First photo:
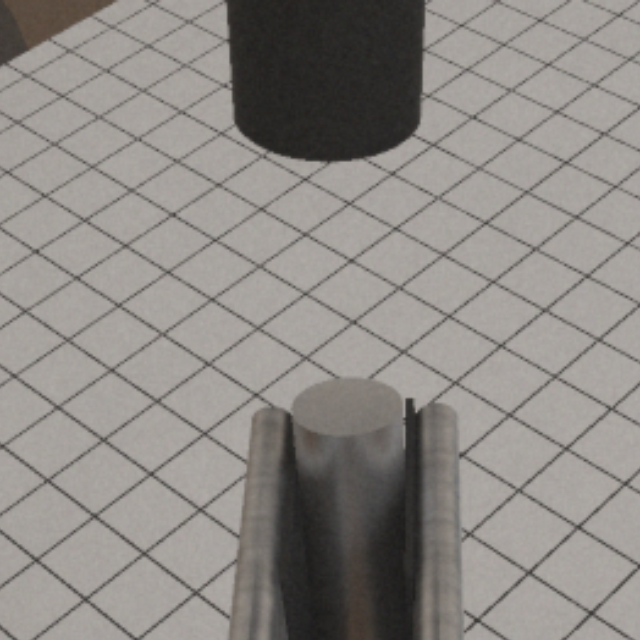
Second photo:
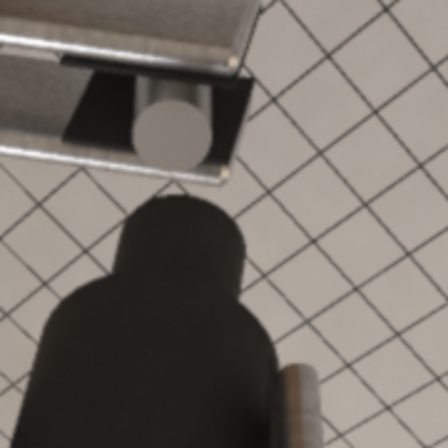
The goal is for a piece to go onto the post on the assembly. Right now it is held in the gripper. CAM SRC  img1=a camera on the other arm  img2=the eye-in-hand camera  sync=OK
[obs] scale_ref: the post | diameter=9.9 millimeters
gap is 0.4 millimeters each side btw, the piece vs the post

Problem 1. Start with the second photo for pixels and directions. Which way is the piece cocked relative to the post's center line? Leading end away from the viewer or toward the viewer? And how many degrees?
toward, 4°
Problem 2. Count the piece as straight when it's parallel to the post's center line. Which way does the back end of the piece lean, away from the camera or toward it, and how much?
Away from the camera, 4 degrees.
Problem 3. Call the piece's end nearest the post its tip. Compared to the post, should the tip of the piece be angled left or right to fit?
Left.
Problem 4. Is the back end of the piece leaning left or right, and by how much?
Left, 6°
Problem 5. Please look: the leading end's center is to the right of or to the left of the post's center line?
right
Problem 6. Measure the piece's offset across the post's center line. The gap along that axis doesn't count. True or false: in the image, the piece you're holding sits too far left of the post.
False
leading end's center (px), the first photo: (327, 117)
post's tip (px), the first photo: (347, 405)
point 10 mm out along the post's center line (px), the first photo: (339, 301)
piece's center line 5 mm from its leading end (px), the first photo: (326, 53)
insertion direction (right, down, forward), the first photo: [0.04, 0.76, 0.65]
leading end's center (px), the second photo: (183, 247)
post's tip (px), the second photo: (172, 137)
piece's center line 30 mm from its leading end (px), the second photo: (147, 428)
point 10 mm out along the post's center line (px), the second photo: (170, 179)
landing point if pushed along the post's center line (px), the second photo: (184, 137)
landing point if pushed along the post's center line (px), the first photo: (347, 396)
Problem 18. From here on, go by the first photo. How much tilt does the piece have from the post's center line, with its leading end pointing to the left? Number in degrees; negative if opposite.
3
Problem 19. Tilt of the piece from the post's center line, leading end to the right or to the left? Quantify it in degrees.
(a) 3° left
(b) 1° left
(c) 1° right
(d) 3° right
a
